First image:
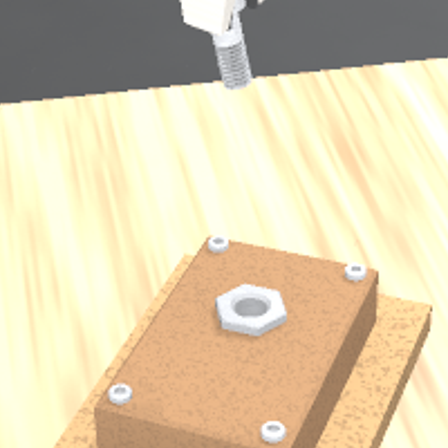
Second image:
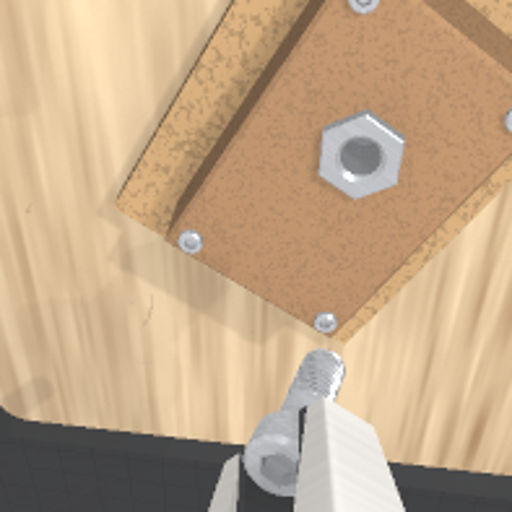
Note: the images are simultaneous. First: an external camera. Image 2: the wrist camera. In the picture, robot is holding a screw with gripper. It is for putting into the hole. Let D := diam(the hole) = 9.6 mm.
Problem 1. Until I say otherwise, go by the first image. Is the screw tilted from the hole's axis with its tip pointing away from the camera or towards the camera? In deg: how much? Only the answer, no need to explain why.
towards, 6°
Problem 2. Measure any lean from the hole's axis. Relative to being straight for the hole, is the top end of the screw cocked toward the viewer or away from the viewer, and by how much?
Away from the viewer, 6°
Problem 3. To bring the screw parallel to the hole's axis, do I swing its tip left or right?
left
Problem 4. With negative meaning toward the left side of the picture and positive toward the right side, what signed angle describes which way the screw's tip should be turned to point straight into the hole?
-11°
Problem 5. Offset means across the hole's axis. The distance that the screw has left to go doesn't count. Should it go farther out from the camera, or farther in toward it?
Farther in toward the camera, 1 mm.
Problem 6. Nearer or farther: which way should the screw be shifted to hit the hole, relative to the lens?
Nearer
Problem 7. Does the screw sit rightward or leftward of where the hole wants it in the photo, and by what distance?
Leftward, 3 mm
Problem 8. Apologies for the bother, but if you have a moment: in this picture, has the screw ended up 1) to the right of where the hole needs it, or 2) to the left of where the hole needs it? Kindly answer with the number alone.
2
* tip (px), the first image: (238, 84)
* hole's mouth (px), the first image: (250, 304)
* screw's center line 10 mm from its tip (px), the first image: (230, 49)
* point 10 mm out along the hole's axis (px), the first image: (250, 276)
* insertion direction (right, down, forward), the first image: [0.05, 0.84, 0.55]
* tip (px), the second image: (324, 366)
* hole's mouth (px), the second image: (360, 159)
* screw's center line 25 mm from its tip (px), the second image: (285, 457)
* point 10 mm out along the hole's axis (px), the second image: (358, 183)
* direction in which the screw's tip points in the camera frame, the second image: [0.26, -0.64, 0.72]
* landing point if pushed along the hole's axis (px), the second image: (350, 151)
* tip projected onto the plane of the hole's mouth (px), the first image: (240, 302)
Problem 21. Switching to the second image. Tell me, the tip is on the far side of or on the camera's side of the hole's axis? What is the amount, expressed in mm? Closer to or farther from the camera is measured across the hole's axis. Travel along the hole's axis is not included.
camera's side, 2 mm
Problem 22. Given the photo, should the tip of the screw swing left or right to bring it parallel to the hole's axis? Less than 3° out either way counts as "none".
left
